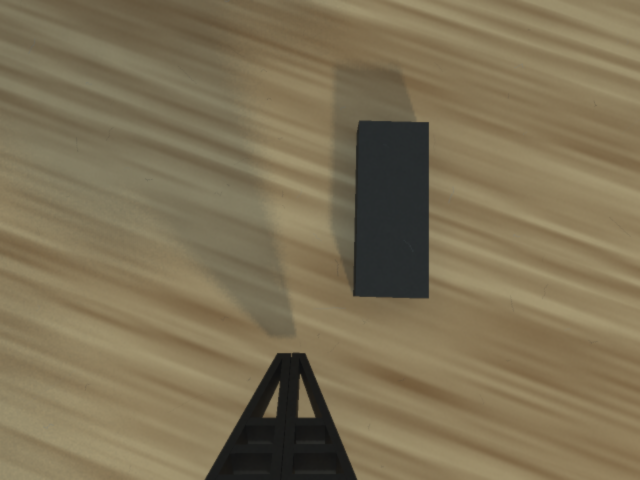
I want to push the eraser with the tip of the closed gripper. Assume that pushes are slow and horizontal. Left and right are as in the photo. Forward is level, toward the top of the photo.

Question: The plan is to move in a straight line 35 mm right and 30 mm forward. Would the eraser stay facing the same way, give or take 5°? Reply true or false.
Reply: false

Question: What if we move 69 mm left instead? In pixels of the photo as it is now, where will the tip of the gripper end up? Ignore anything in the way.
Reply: (62, 360)
